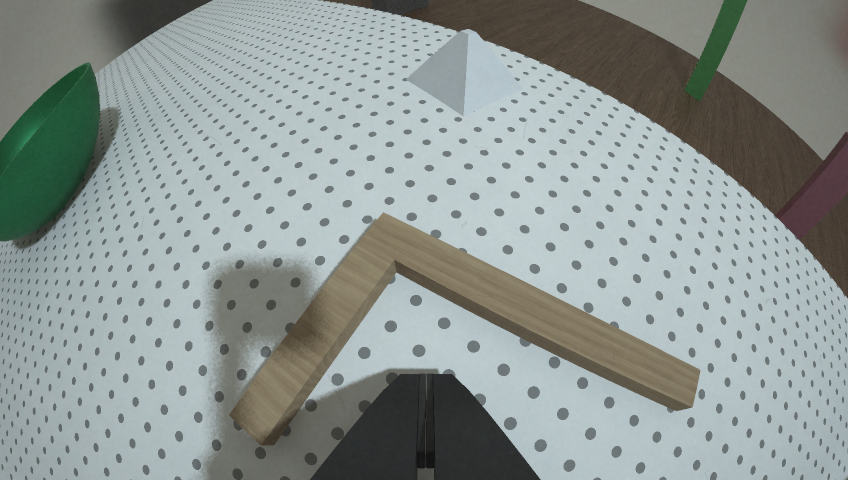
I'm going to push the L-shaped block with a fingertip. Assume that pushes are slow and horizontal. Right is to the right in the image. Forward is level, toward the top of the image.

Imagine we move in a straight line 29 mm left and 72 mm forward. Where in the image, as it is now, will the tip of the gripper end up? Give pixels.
(358, 207)

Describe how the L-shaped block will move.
It slides, and turns clockwise by about 20° (seen from above).
